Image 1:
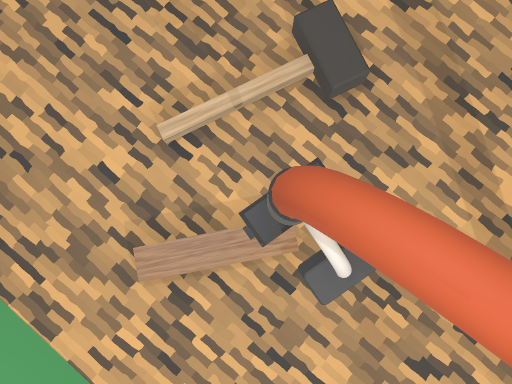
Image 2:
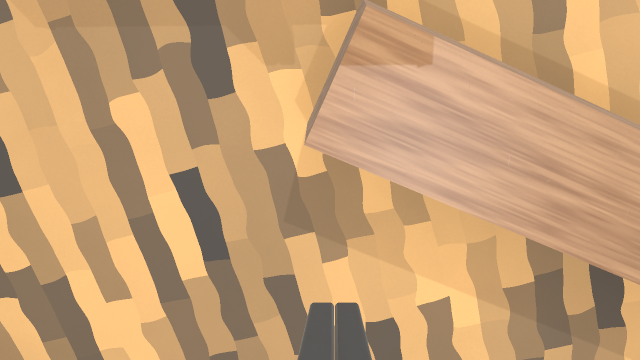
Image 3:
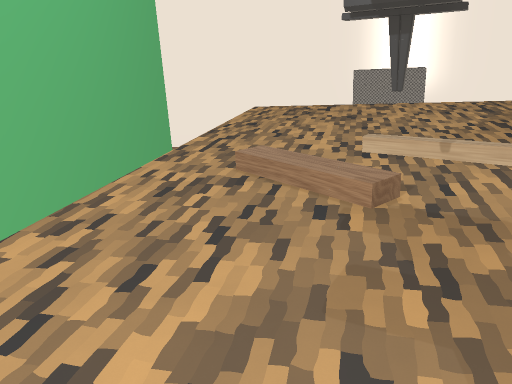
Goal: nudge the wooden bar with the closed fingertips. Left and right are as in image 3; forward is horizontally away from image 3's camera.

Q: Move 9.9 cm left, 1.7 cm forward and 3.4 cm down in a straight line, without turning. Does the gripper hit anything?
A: No
